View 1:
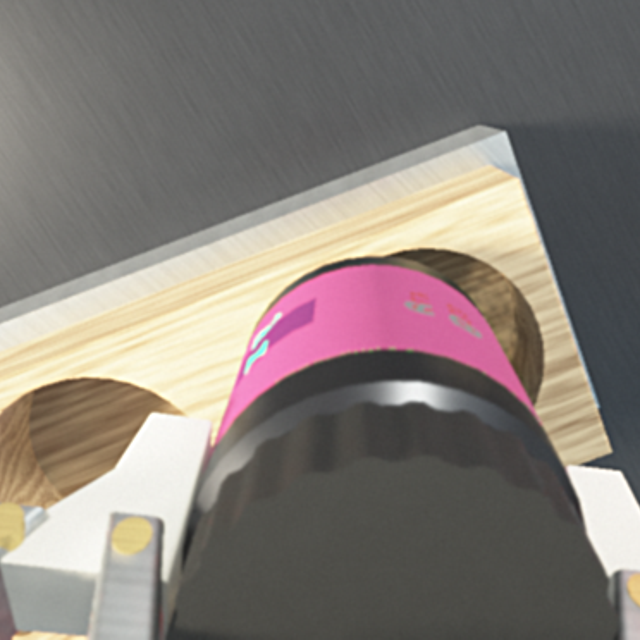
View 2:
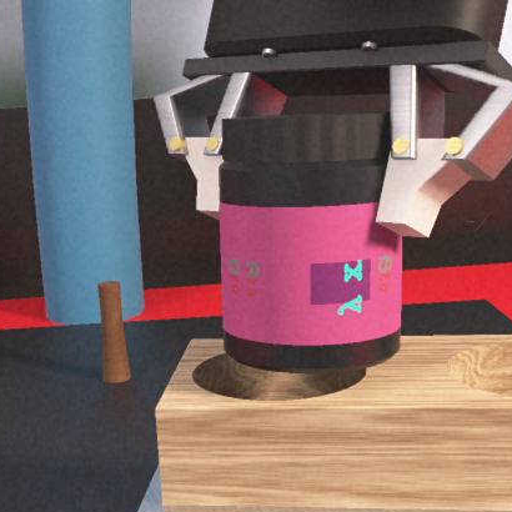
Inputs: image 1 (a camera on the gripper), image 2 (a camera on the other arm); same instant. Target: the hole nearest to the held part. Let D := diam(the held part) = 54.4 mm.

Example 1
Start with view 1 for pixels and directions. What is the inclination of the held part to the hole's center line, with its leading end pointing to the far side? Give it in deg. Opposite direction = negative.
-3

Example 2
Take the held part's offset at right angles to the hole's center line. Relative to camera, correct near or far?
Far

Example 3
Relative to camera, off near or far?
Near

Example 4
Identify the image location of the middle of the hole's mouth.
(424, 366)

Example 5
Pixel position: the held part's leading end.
(371, 373)

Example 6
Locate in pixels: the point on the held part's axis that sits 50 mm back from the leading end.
(384, 529)

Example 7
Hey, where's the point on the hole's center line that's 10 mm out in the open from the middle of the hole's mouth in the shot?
(429, 385)

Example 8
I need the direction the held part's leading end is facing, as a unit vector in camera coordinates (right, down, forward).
[-0.06, -0.23, 0.97]

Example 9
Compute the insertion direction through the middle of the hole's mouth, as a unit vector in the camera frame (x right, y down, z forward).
[-0.06, -0.18, 0.98]

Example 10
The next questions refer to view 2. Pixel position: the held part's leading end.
(310, 351)

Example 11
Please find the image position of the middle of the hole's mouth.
(278, 370)

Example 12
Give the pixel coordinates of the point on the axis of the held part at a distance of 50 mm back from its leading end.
(309, 190)

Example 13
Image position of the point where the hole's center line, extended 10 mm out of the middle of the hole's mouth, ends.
(277, 341)

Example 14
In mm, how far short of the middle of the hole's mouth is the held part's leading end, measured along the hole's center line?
8.4 mm

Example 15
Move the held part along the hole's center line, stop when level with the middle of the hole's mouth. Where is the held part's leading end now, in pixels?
(311, 376)

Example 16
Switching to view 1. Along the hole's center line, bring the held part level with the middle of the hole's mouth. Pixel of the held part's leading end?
(370, 359)
